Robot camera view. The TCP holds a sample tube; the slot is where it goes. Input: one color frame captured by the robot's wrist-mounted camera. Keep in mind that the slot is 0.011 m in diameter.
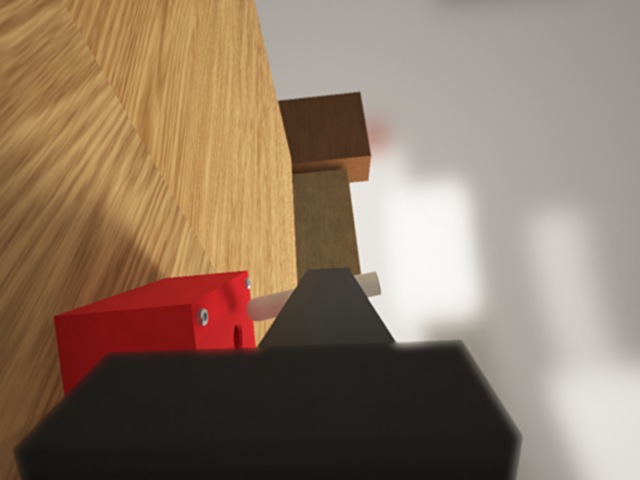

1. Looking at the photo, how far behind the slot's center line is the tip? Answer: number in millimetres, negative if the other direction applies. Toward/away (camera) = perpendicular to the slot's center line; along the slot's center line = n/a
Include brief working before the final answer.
Tip at [246, 311], slot at [238, 338]
Gap along the axis ≈ 3.4 mm
Pushed straight in, it lands at [238, 312]
Its miss has a component of 1.1 px away from the viewer
Scale that way ≈ 0.68 px/mm
Offset = 1.1 / 0.68 = 1.6 mm
Answer: 1.6

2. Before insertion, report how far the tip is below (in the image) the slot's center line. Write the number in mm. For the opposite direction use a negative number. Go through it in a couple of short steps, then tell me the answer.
Tip at [246, 311], slot at [238, 338]
Gap along the axis ≈ 3.4 mm
Pushed straight in, it lands at [238, 312]
Its miss has a component of 25.5 px toward the top of the picture
Scale that way ≈ 2.45 px/mm
Offset = 25.5 / 2.45 = 10.4 mm
Answer: -10.4

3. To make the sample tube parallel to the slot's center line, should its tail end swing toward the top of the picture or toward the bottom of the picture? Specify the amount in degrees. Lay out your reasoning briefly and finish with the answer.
Tip at [246, 311]
50 mm back along its center line: [361, 286]
If it were straight, that would be at [364, 301]
The difference has a component of 14.7 px toward the top of the picture
At about 2.41 px/mm, that's 14.7 / 2.41 = 6.1 mm
Its tail end leans asin(6.1 / 50) = 7° that way, so its tip points toward the bottom of the picture
Answer: down, 7°

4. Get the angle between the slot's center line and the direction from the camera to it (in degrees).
74°

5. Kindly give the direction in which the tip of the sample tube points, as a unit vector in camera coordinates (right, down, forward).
[-0.98, 0.22, 0.01]

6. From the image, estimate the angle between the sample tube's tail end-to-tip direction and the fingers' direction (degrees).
94°
